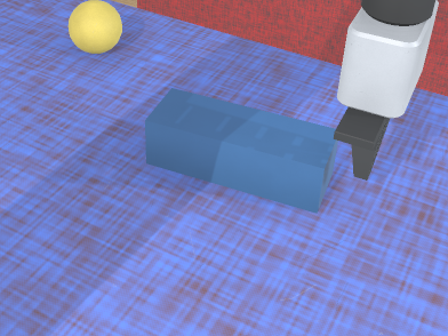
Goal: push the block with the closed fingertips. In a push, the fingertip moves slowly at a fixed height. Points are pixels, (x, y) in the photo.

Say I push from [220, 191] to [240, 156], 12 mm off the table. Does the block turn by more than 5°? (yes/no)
no
